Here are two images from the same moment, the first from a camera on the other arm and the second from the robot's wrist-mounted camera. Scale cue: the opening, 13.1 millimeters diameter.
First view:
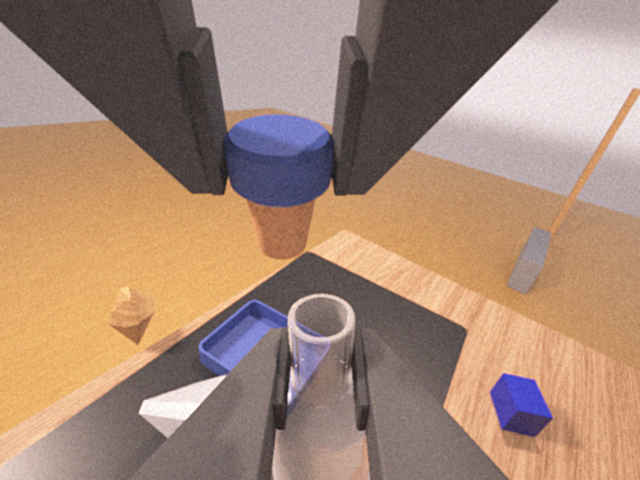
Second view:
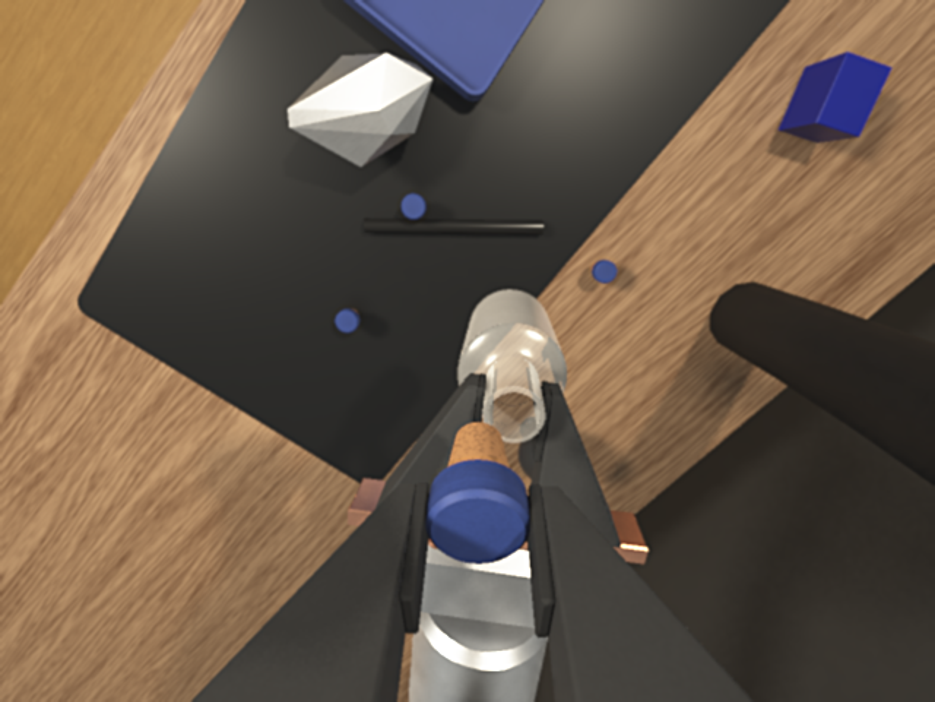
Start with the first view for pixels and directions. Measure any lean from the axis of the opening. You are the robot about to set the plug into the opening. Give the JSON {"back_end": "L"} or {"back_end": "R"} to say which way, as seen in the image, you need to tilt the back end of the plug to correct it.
{"back_end": "L"}
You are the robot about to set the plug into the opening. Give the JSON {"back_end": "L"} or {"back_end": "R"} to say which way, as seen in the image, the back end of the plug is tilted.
{"back_end": "R"}
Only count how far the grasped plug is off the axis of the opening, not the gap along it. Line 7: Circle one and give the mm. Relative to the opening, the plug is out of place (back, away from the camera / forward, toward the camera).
Back, away from the camera, 2.8 mm
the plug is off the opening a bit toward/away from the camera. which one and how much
away, 2.8 mm
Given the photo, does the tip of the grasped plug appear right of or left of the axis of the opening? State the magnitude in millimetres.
Left, 8.1 mm
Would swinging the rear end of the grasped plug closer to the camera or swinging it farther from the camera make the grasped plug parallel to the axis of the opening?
Farther
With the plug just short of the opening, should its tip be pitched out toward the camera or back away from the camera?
Out toward the camera
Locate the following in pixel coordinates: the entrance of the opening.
(321, 315)
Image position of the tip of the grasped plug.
(282, 242)
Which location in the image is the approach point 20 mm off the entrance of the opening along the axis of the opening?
(321, 245)
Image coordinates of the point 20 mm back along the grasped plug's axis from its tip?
(280, 154)
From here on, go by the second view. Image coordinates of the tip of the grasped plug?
(478, 441)
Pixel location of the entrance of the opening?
(514, 415)
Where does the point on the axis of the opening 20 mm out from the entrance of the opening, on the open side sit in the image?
(516, 457)
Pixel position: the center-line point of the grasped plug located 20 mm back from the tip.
(478, 514)
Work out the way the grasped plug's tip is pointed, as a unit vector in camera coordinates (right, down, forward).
[0.03, -0.47, 0.88]
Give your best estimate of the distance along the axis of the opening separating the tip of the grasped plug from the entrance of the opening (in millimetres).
19.1 mm
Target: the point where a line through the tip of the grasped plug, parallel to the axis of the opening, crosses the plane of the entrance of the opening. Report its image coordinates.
(482, 404)
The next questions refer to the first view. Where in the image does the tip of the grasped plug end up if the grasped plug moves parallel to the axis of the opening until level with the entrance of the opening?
(287, 308)
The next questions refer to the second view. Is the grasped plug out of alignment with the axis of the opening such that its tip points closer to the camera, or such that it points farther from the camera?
Closer
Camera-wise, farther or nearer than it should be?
Nearer
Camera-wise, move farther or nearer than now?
Farther
